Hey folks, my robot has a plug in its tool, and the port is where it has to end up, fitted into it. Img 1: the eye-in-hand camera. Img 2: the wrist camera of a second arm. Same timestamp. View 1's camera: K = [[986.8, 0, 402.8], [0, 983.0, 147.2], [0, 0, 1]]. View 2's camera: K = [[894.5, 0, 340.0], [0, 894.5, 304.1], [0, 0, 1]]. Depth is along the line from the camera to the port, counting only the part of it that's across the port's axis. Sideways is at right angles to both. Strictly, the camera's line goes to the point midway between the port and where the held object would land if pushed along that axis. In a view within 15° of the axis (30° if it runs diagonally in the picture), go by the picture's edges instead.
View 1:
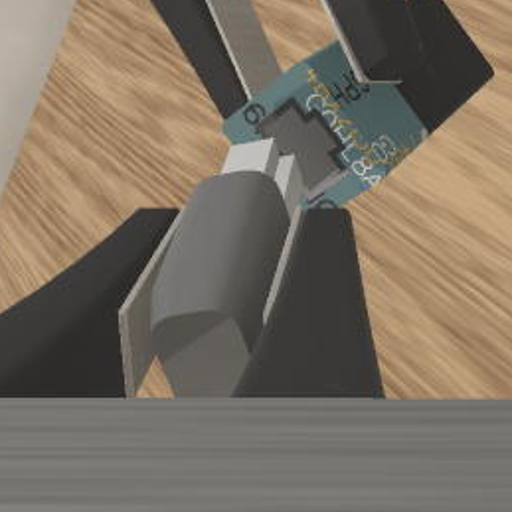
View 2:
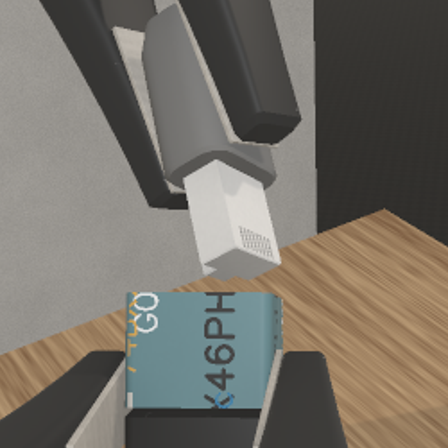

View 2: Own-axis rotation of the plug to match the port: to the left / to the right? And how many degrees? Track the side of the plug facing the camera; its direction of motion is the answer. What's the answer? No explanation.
right, 29 deg
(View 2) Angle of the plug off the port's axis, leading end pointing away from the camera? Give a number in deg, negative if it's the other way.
-20
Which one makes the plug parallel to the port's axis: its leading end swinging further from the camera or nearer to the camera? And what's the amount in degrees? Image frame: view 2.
further, 20 deg
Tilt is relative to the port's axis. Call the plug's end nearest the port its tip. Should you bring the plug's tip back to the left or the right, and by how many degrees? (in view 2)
The left, 12°
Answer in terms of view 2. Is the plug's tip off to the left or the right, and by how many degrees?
The right, 12°
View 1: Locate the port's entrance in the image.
x=301, y=149
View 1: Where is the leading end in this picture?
x=263, y=174
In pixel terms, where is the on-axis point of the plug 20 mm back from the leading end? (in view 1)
x=242, y=248
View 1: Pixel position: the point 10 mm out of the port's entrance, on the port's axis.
x=267, y=174
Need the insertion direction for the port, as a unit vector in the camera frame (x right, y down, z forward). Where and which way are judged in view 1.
[0.40, -0.36, 0.84]
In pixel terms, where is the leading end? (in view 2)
x=242, y=264
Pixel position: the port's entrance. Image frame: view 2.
x=209, y=296
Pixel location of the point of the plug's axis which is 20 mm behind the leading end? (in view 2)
x=217, y=152
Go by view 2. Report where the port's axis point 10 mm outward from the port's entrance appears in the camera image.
x=210, y=230
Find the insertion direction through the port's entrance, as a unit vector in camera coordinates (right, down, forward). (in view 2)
[0.00, 1.00, -0.04]
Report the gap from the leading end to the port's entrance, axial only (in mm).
4.8 mm
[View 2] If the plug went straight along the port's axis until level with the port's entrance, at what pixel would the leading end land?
x=242, y=296
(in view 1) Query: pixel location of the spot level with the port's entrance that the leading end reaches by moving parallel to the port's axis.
x=279, y=162
